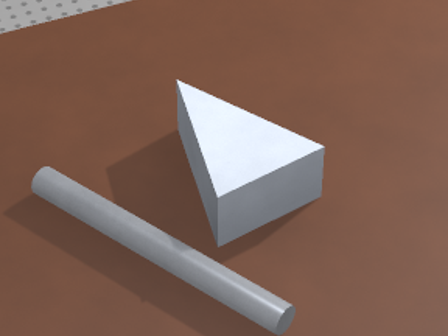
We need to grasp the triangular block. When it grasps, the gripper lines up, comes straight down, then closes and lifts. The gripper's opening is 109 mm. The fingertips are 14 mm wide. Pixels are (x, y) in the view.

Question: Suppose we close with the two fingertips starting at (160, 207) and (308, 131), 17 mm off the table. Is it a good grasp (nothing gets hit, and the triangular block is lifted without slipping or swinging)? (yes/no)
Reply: yes
